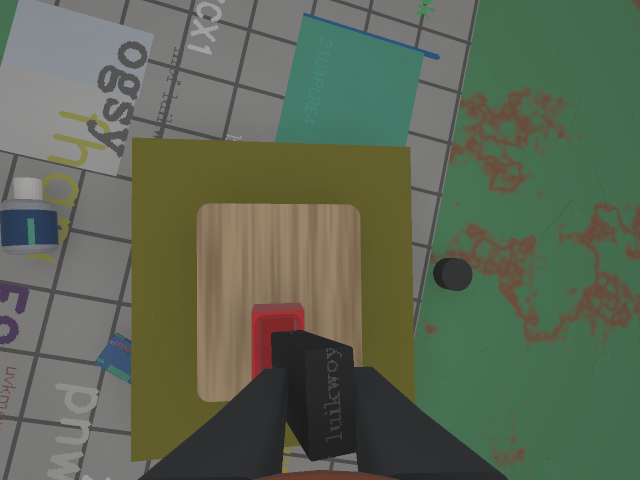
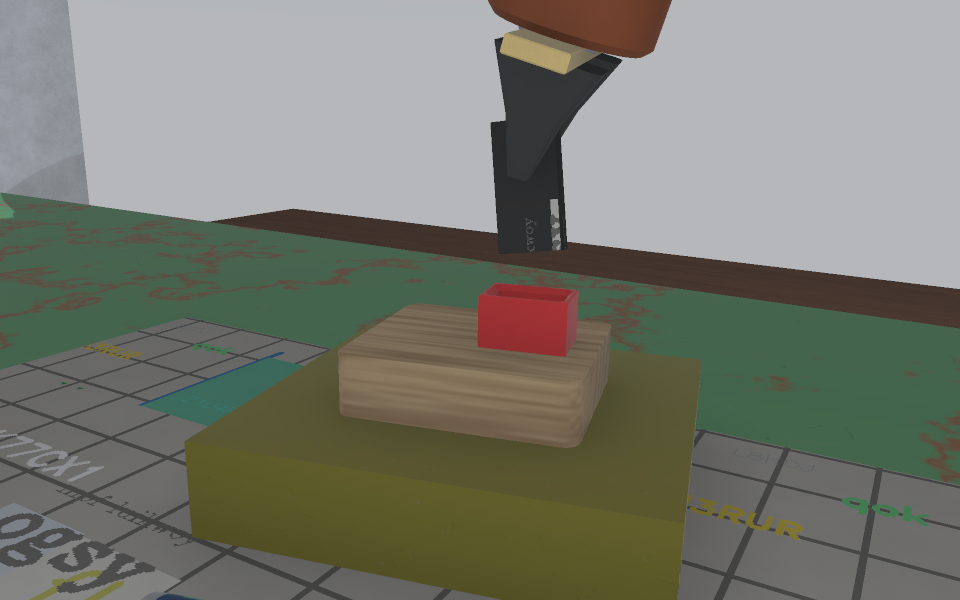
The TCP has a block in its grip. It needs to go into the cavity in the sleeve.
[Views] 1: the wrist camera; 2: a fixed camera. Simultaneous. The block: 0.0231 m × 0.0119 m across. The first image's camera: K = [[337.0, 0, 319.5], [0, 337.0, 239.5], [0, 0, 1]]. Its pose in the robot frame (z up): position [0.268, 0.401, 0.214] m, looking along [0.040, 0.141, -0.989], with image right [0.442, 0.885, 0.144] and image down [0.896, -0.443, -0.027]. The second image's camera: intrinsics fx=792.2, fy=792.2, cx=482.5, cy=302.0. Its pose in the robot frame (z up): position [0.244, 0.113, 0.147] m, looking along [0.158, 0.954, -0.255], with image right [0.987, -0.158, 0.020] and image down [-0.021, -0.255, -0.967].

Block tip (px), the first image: (288, 364)
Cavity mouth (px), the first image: (278, 352)
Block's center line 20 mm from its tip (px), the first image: (302, 376)
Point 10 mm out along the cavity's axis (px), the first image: (279, 360)
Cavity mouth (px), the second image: (529, 292)
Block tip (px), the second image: (533, 251)
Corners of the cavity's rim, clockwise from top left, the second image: (489, 293), (500, 284), (568, 290), (560, 300)
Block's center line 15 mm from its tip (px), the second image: (530, 210)
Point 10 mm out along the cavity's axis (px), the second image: (530, 265)
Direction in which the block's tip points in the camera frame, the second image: [0.07, 1.00, 0.06]
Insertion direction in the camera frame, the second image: [-0.02, 0.97, 0.25]
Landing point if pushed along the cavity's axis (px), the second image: (532, 290)
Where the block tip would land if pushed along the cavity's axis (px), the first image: (286, 352)
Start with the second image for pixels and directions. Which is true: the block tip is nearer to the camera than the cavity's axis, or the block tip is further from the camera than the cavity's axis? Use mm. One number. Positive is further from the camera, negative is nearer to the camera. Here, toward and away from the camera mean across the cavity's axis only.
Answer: 3.0
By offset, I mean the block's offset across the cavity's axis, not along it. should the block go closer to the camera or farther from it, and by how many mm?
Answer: closer to the camera, 3.0 mm
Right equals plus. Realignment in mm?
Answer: -0.9 mm
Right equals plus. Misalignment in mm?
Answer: 0.9 mm
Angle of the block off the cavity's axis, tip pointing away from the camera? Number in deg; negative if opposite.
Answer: -11
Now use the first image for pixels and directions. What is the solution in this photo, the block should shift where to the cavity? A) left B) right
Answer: A
